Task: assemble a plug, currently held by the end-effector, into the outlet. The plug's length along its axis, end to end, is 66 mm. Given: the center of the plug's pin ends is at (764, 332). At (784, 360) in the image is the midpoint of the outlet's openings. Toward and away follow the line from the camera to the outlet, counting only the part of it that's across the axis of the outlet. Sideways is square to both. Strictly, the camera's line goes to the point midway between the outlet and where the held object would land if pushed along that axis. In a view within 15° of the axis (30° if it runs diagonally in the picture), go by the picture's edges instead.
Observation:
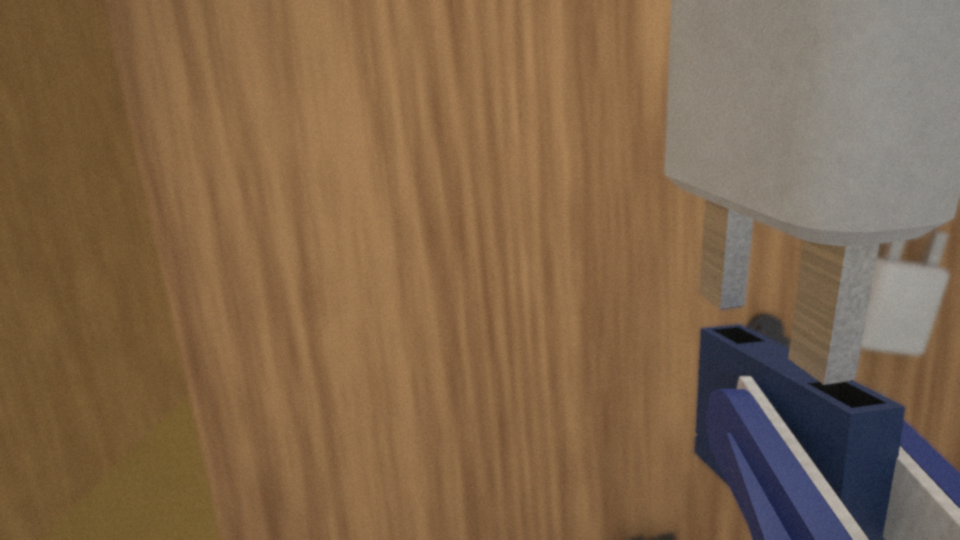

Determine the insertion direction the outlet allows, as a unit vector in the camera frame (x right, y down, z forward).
[0.04, 0.97, 0.23]

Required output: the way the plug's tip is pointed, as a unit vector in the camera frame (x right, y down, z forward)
[0.07, 0.93, 0.35]

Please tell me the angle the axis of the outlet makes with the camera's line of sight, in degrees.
69°

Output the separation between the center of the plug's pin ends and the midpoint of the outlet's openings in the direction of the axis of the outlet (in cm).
0.5 cm

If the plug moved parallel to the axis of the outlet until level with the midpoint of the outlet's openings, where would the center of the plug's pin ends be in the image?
(761, 363)

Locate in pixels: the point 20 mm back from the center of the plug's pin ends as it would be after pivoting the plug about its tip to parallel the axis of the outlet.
(775, 188)

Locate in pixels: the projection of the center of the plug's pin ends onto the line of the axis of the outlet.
(787, 329)

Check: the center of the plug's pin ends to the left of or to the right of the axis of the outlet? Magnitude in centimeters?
Left, 0.3 cm

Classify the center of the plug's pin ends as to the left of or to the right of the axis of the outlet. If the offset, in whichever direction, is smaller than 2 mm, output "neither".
Left

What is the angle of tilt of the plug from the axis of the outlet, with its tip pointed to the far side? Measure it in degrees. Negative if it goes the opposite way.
+7

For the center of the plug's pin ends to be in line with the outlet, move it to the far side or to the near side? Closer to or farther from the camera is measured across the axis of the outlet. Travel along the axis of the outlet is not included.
Far side

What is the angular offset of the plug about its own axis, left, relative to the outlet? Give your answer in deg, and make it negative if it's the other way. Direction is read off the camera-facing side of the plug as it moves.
+2

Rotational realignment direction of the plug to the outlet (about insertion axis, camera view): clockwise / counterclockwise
counterclockwise

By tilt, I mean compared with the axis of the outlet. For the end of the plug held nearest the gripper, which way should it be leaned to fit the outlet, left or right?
left

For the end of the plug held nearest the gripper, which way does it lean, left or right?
right
